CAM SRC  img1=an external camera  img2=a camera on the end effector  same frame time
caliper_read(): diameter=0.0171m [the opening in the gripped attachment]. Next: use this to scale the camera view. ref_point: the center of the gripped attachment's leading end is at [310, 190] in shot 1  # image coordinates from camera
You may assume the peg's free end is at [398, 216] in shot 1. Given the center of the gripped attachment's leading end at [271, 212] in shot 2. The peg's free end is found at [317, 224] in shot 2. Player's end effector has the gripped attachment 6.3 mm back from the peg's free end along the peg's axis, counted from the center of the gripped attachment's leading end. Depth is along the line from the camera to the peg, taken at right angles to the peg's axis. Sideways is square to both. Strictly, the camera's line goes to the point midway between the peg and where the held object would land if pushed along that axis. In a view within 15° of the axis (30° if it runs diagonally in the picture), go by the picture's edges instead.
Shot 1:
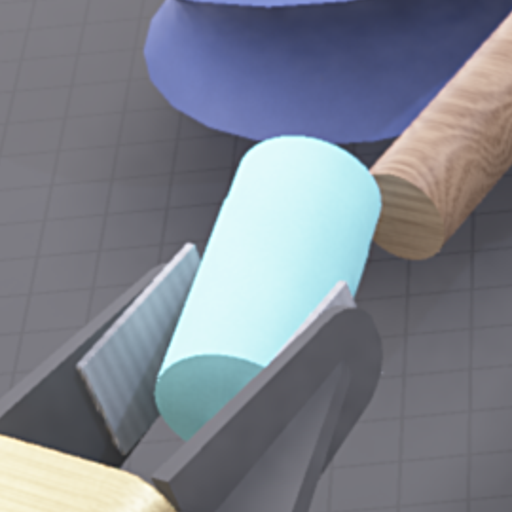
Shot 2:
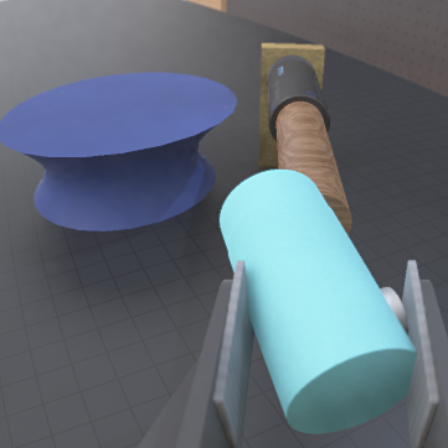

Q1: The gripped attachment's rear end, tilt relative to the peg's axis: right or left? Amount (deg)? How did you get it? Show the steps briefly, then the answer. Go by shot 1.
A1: Leading end at [310, 190]
30 mm back along its center line: [260, 331]
If it were straight, that would be at [204, 304]
The difference has a component of 59.1 px right
At about 7.0 px/mm, that's 59.1 / 7.0 = 8.4 mm
Its rear end leans asin(8.4 / 30) = 16° that way, so its leading end points left
So: right, 16°
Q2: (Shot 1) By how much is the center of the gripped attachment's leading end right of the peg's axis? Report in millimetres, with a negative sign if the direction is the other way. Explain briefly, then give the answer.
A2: Leading end at [310, 190], peg at [398, 216]
Gap along the axis ≈ 6.3 mm
Pushed straight on, it lands at [330, 167]
Its miss has a component of 83.5 px left
Scale that way ≈ 6.63 px/mm
Offset = 83.5 / 6.63 = 12.6 mm
So: -12.6
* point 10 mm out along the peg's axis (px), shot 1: [366, 254]
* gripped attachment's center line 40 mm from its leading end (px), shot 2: [343, 367]
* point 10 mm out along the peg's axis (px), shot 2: [321, 250]
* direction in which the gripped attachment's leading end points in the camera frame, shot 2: [-0.35, -0.65, 0.67]
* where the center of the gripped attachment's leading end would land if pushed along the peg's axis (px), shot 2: [270, 198]
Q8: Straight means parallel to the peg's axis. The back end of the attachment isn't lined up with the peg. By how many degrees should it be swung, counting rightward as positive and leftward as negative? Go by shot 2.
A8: -14°
